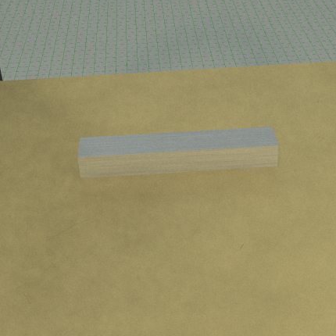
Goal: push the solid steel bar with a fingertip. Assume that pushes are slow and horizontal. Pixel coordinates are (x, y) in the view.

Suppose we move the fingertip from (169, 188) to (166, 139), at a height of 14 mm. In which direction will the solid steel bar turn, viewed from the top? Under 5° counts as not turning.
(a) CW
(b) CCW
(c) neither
a
